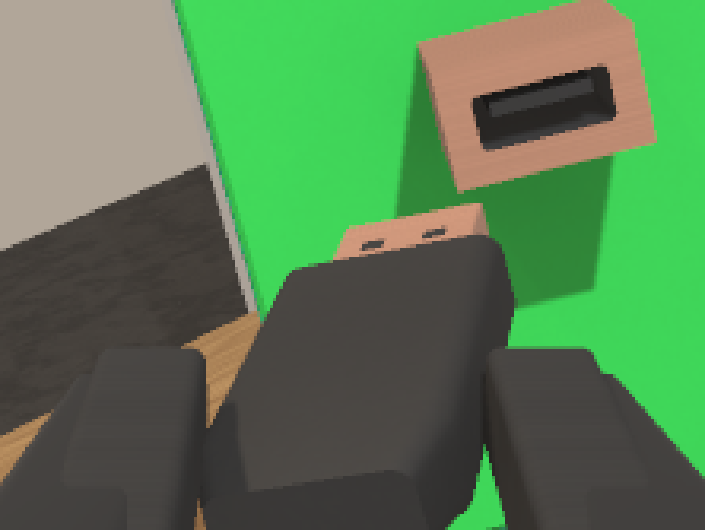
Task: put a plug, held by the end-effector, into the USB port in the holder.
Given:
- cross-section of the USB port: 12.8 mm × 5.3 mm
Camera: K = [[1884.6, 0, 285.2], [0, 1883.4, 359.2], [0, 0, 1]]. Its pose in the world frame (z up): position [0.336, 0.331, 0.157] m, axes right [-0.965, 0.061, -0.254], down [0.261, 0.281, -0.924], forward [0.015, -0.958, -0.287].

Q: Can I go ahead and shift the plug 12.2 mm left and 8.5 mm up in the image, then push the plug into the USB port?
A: No. That move goes the wrong way. Tilt the plug's back end 11 deg right and 8 deg up in the image, pivoting on its tip. Move the plug 12.2 mm right and 8.5 mm up in the image. Then guide it straight in.
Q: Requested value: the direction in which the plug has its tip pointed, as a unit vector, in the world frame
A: [-0.29, -0.95, 0.09]
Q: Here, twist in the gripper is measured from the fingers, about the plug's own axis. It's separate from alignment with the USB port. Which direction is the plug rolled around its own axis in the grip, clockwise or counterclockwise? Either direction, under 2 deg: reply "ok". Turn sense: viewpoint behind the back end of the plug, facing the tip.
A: counterclockwise
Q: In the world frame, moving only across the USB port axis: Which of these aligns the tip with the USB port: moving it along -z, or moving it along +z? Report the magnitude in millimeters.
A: 5.1 mm +z
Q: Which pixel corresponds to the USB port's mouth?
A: [544, 108]
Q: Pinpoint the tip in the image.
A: [419, 238]
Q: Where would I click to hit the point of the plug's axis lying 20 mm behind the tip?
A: [384, 335]
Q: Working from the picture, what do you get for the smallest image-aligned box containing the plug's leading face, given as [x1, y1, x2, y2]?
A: [345, 200, 493, 274]
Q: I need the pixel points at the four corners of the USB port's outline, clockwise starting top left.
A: [469, 98], [606, 63], [618, 118], [482, 153]
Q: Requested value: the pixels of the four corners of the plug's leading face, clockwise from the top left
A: [345, 227], [481, 200], [493, 249], [359, 274]
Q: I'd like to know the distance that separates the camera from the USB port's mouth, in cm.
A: 17.6 cm
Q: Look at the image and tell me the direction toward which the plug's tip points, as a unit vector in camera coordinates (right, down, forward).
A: [0.20, -0.43, 0.88]
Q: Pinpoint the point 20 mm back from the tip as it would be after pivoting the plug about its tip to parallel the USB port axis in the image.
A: [434, 301]
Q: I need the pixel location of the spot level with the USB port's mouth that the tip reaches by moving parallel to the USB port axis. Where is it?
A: [410, 198]
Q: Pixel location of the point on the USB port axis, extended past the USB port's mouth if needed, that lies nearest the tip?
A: [566, 140]
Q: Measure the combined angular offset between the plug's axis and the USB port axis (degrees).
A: 13
